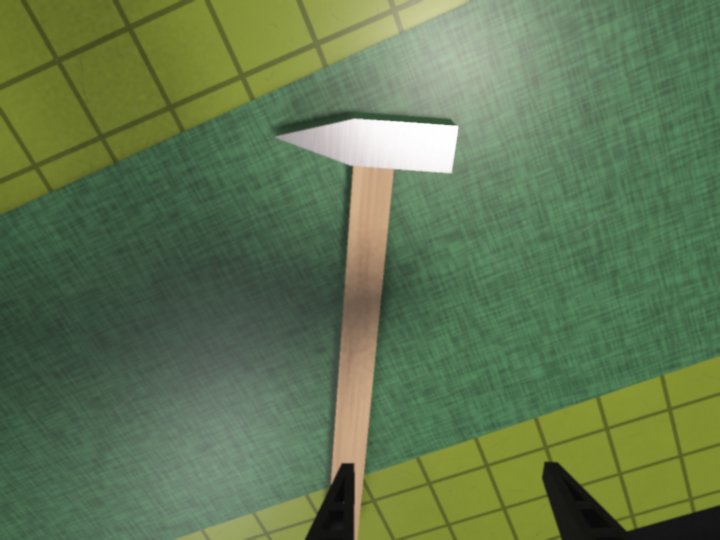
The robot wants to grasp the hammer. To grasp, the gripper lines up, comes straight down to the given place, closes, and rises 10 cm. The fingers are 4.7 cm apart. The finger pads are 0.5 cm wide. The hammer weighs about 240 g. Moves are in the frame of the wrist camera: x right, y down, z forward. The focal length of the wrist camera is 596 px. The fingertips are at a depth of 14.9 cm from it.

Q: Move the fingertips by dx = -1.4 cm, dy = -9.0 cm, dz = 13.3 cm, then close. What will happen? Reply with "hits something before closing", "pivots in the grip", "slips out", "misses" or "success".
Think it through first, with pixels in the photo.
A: Open fingertips: (328, 185) and (427, 185)
Their height above the table: 0.6 cm
Way in: clear.
The fingers overlap it by 0.9 cm from their tips.
Width at the pads: 1.8 cm
Once gripped, the pads press on it head-on.
Weight: about 240 g
Center of mass: (376, 186), 0.2 cm horizontally from the middle of where it's gripped
The pads can hold that.
Answer: success
